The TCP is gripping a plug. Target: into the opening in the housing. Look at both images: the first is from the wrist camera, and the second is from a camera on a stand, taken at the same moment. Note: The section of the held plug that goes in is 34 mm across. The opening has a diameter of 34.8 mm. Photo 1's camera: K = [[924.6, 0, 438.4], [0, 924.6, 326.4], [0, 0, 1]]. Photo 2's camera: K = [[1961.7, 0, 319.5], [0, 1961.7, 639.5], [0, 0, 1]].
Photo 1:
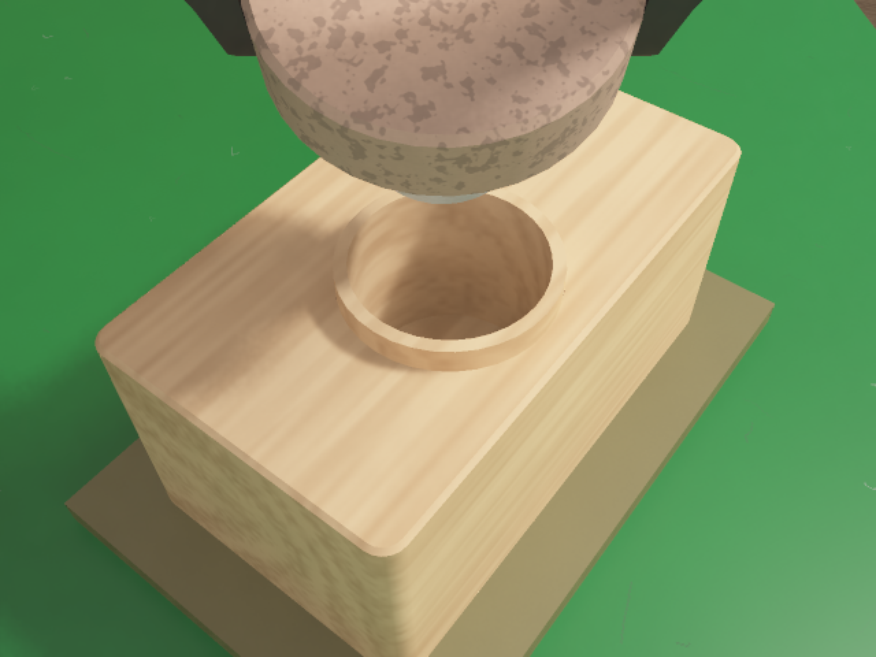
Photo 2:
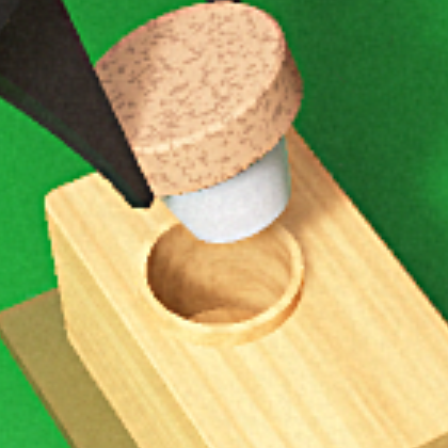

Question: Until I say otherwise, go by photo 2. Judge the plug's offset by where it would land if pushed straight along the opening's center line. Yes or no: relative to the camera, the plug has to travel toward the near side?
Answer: No
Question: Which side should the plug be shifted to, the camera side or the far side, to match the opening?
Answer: The far side, 2 mm.
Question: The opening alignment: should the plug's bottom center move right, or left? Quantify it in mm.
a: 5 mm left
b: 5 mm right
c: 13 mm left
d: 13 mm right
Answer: a
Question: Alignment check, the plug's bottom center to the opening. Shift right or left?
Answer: left
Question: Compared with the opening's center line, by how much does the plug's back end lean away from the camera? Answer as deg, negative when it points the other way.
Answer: +8
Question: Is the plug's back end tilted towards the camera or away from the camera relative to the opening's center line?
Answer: away
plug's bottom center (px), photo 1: [442, 129]
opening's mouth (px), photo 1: [449, 259]
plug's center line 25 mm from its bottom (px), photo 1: [443, 25]
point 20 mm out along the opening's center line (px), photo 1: [449, 168]
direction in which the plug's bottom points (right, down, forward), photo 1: [0.00, 0.32, 0.95]
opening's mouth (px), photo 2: [219, 267]
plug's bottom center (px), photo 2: [238, 202]
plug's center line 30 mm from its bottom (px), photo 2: [188, 97]
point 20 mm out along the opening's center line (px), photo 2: [215, 208]
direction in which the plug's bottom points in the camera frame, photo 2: [0.32, 0.58, 0.75]
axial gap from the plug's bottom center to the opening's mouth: 23 mm
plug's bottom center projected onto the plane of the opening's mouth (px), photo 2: [242, 271]
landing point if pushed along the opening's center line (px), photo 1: [443, 236]
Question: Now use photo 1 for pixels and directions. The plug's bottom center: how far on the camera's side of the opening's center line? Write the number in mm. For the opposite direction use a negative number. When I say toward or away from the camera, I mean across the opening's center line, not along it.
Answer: -5
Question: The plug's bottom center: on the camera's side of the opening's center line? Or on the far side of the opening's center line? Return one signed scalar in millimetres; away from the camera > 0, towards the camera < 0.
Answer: +5
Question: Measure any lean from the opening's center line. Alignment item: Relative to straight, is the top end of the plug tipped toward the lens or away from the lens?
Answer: The top end is tipped 20° toward the lens.
